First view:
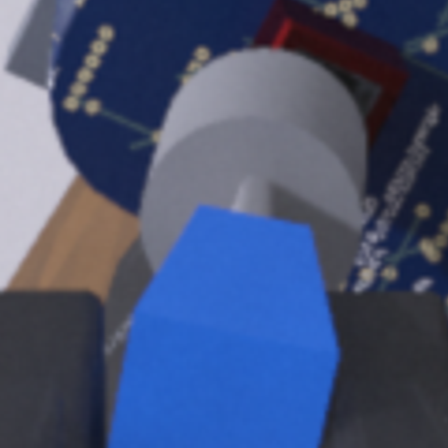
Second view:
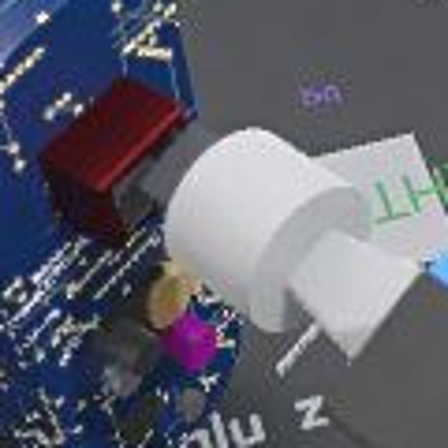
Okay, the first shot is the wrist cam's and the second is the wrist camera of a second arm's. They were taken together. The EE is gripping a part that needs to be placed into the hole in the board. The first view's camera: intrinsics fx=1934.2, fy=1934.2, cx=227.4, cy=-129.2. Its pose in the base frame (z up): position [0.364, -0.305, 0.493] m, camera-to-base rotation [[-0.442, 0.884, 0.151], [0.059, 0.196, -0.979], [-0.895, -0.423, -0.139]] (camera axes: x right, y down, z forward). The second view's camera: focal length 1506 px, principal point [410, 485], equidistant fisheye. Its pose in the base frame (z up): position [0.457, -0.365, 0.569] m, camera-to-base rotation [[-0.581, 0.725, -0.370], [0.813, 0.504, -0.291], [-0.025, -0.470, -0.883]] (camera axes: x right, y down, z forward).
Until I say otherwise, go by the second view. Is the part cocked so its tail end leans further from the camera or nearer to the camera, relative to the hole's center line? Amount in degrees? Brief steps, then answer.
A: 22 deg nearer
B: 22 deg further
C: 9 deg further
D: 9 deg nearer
If it were straight, the part would be seen about 59° from end-on
It's seen about 50° from end-on
Its tail end leans 59 - 50 = 9° nearer to the camera, so its tip points further from the camera
Final answer: D
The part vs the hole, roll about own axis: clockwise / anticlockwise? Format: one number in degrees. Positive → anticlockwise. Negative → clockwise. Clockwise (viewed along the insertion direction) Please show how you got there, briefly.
Across its tip, its midline runs from [149, 198] to [205, 135]
Matched to the hole, that would run from [145, 191] to [208, 142]
So it's rolled about 16° anticlockwise
Final answer: 16
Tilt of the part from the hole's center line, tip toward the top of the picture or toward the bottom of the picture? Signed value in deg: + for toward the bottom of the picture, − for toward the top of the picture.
-5
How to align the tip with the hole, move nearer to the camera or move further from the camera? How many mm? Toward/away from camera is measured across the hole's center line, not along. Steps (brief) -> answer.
The second view: tip at [177, 166], hole at [150, 181]
The first view: tip at [271, 108], hole at [312, 121]
Let g be the gap along the axis, d the offset away from the second view's camera, and s the offset downward in the second view
s ≈ -2.4 mm
In the second view it looks 1.5 mm out along the axis: 0.85 g + 0.52 d + 0.01 s = 1.5
In the first view it looks -2.5 mm across the axis (right is positive): 0.97 d - 0.26 s = -2.5
Solving: g = 3.8 mm, d = -3.2 mm
Final answer: 3.2 mm further
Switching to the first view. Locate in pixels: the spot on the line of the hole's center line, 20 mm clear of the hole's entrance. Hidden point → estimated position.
[344, 222]
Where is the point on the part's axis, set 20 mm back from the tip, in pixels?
[248, 236]
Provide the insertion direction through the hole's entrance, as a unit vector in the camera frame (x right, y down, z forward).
[-0.06, -0.20, 0.98]
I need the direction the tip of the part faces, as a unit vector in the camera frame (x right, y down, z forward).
[0.09, -0.28, 0.96]
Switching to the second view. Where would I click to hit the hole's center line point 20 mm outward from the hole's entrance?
[315, 275]
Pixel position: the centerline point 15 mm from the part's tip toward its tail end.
[286, 242]
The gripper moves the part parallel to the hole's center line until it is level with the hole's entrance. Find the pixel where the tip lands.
[147, 150]
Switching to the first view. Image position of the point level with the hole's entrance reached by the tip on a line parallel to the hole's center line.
[267, 92]
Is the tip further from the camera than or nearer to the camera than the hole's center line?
Nearer
